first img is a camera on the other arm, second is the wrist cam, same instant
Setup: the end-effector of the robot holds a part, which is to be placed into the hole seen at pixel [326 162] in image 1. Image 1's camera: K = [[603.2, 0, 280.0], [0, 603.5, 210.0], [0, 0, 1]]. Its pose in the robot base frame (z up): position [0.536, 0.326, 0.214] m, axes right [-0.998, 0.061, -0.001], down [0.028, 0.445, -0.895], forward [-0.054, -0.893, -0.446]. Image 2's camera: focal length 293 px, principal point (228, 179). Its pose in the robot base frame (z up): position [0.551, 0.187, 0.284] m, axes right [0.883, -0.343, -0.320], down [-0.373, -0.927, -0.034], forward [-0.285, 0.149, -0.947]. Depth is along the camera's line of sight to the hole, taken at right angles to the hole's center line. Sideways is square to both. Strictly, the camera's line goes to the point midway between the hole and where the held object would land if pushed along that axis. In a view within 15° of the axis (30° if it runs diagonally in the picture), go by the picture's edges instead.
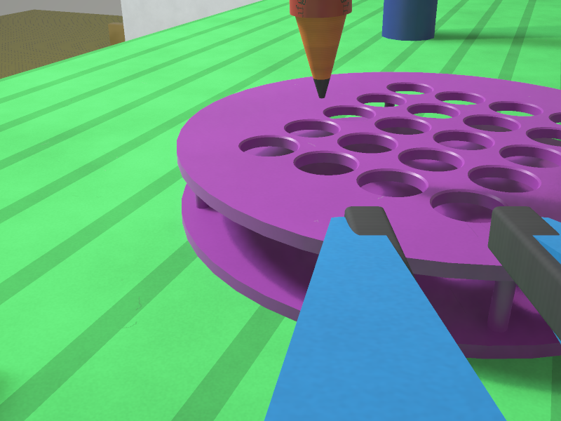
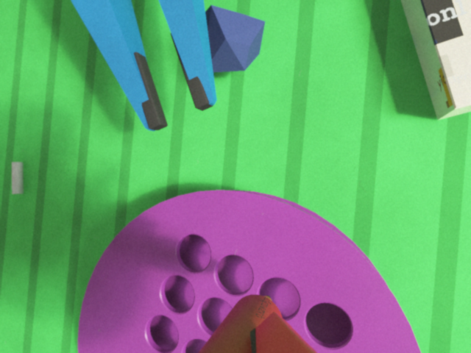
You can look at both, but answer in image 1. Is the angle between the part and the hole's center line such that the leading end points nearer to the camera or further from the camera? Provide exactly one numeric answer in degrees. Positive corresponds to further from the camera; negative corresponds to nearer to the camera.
1
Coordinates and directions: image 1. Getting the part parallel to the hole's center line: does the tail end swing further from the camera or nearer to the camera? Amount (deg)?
Further, 1°
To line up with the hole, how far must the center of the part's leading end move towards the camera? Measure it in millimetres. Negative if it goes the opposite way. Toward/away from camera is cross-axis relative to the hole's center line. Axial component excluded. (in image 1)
-9
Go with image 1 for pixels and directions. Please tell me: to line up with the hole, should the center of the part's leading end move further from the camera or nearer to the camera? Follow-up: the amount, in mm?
Further, 9 mm
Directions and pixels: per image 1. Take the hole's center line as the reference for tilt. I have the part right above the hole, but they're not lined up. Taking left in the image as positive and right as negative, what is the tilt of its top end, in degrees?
2°
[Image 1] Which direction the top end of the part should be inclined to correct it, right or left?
It should be inclined to the right.
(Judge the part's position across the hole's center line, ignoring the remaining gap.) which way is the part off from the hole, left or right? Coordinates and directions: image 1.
left
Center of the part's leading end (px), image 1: (321, 97)
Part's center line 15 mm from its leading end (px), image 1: (321, 45)
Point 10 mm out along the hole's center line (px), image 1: (327, 132)
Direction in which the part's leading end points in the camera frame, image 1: [0.05, 0.88, 0.46]
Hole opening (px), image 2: (278, 299)
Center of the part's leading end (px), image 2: (268, 297)
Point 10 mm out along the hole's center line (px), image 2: (274, 307)
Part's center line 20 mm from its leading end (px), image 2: (259, 316)
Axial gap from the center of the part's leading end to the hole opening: 24 mm
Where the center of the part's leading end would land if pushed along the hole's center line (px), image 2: (277, 280)
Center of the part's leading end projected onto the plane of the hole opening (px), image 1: (319, 172)
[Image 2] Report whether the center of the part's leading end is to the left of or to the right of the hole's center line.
Left
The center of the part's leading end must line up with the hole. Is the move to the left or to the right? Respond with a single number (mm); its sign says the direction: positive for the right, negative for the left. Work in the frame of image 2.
4
